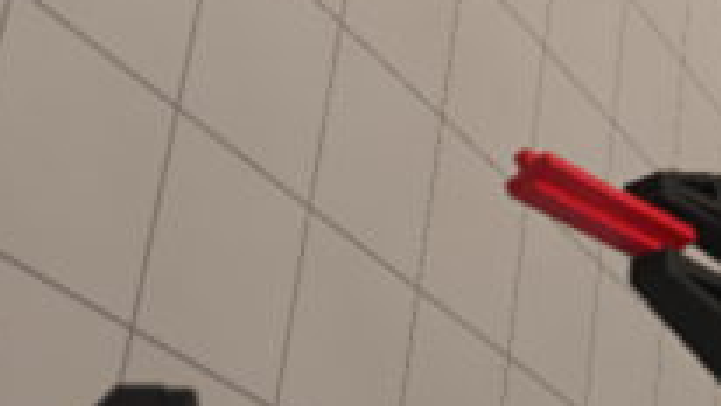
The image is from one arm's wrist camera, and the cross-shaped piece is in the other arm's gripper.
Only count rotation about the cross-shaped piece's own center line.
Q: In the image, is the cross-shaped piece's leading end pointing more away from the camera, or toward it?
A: toward
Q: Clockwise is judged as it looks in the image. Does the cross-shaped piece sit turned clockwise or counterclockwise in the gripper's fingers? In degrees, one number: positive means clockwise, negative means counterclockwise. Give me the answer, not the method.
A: -18.7
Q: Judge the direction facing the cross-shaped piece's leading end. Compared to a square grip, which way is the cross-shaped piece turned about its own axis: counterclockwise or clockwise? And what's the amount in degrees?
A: 18.7° counterclockwise
